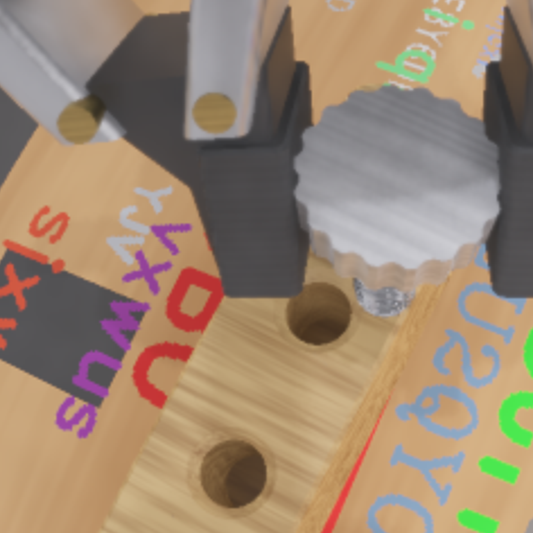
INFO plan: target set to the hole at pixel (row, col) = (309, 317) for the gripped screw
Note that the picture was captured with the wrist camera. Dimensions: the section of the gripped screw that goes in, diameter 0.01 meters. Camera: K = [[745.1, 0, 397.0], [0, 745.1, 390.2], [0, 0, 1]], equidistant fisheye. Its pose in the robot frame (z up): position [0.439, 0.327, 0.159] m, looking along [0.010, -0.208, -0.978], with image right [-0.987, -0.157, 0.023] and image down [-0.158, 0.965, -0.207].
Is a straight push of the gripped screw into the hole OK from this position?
No. Swing the gripped screw's tail end 2° to the left, pivoting on its tip. Shift the gripped screw 11.1 mm to the left and 2.1 mm nearer to the camera. Then guide it straight in.
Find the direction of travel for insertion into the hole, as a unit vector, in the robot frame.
[0.00, 0.00, -1.00]
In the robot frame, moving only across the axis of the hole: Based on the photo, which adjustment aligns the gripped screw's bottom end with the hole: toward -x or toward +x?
+x
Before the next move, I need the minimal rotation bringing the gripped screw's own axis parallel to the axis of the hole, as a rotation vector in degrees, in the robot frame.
[0, 2, 0]
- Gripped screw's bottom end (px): [384, 288]
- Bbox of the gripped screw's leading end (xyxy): [354, 261, 413, 317]
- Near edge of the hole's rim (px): [320, 342]
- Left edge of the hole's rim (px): [284, 313]
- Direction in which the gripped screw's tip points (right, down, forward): [-0.06, 0.21, 0.98]
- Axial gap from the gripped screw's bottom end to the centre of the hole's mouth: 0.3 mm
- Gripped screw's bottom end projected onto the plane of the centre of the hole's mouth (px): [384, 289]
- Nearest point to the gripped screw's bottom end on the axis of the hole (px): [317, 309]
